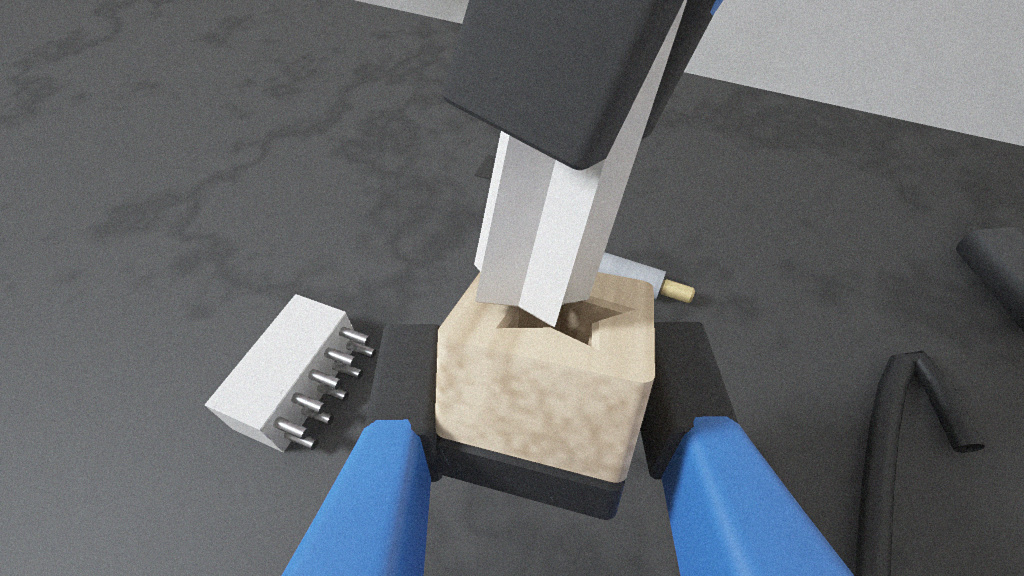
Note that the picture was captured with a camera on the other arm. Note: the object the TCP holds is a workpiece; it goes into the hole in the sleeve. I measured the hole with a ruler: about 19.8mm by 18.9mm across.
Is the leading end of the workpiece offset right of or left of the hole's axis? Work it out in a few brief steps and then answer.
Tip at (525, 292), hole at (558, 305)
Gap along the axis ≈ 1.2 mm
Pushed straight in, it lands at (525, 299)
Its miss has a component of 33.8 px left
Scale that way ≈ 6.61 px/mm
Offset = 33.8 / 6.61 = 5.1 mm
=> left
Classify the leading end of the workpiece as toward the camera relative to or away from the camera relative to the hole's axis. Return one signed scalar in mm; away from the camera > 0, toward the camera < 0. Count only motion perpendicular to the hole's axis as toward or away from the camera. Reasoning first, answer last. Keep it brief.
Tip at (525, 292), hole at (558, 305)
Gap along the axis ≈ 1.2 mm
Pushed straight in, it lands at (525, 299)
Its miss has a component of 1.9 px away from the camera
Scale that way ≈ 3.16 px/mm
Offset = 1.9 / 3.16 = 0.6 mm
=> 0.6
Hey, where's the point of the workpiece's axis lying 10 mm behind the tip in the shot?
(541, 231)
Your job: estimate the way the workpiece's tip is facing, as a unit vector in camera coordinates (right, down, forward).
[-0.20, 0.86, 0.46]
